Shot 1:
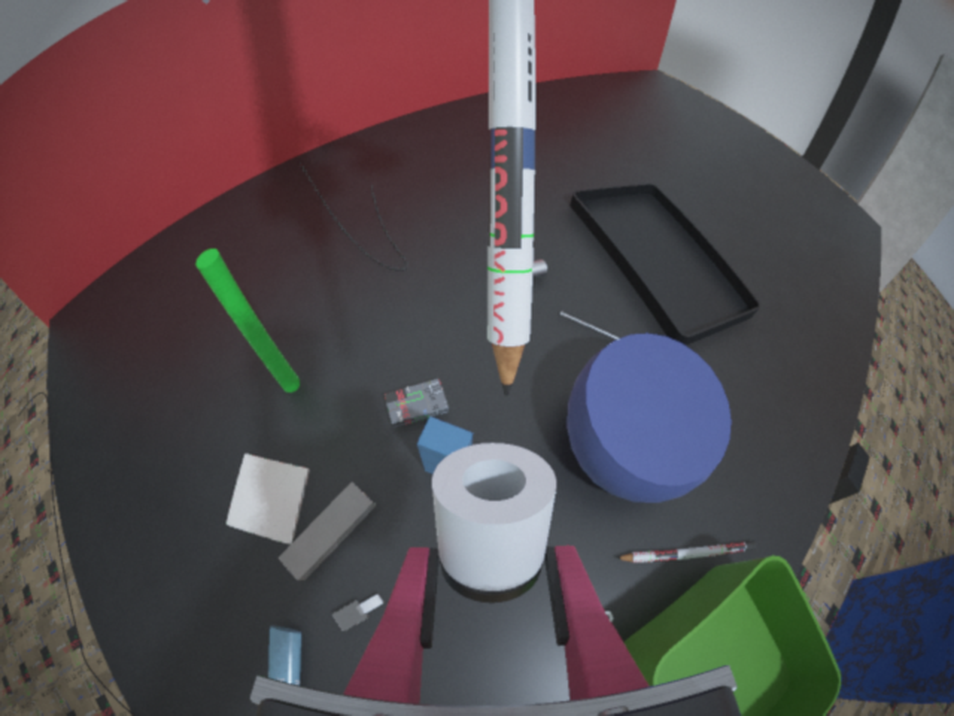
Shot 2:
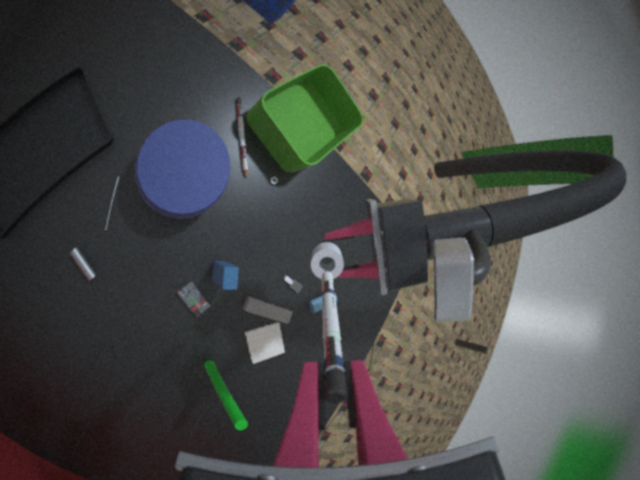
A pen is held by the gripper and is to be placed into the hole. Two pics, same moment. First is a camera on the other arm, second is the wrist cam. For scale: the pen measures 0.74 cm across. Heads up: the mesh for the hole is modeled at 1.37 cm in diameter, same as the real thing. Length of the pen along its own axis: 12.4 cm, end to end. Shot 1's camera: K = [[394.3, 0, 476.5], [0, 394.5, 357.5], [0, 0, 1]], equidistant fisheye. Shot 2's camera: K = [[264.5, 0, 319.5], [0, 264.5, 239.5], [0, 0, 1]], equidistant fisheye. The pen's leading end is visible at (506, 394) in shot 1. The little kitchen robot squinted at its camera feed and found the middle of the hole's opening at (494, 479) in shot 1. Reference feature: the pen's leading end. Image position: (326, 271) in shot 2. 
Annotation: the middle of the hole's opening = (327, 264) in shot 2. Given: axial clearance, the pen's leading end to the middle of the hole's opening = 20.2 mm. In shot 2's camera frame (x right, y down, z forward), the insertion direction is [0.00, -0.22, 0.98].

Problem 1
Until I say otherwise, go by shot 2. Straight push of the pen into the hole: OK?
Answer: Yes. It's lined up and straight, so guide it straight in.
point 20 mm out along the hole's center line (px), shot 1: (496, 398)
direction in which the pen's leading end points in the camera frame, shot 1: [0.00, 0.92, 0.40]
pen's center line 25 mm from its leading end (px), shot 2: (327, 283)
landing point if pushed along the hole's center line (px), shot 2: (325, 262)
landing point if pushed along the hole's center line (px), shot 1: (502, 476)
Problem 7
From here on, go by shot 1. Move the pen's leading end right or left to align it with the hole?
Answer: left
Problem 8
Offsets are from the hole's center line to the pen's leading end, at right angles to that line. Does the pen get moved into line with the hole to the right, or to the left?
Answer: left
